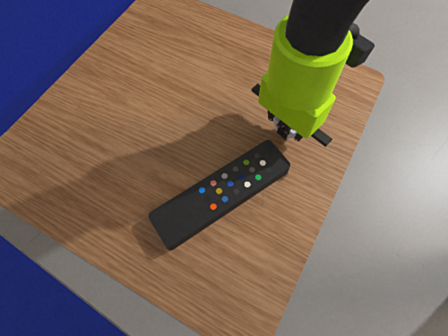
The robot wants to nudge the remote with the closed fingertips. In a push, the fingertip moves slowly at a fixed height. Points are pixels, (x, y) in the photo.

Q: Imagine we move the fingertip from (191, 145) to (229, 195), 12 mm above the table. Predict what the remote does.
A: It slides, and turns clockwise by about 15° (seen from above).
